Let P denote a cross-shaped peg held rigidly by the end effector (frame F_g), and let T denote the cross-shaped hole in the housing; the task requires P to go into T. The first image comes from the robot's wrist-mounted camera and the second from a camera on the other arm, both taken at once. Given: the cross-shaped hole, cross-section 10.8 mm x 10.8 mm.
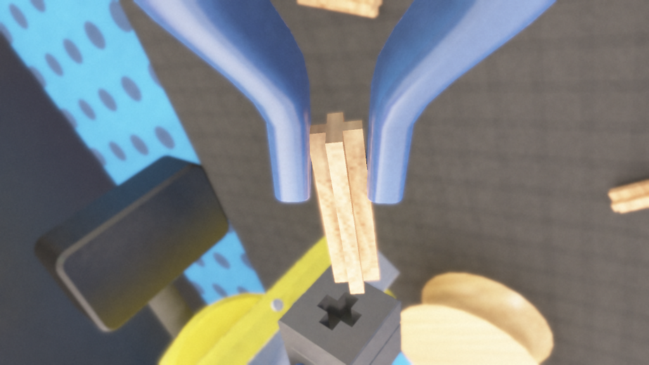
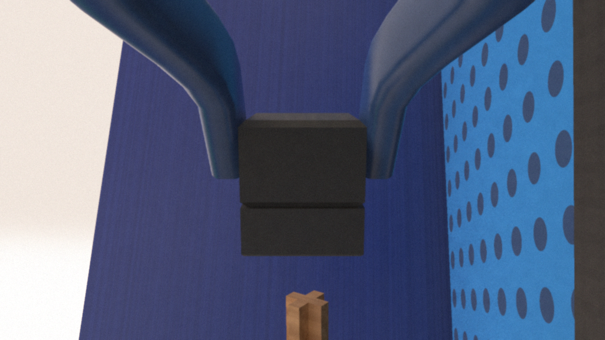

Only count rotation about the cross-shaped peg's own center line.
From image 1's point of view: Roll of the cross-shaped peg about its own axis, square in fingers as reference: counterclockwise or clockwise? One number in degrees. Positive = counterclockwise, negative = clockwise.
0
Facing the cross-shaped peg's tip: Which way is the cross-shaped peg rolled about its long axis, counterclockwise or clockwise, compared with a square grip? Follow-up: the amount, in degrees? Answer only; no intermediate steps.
0 degrees
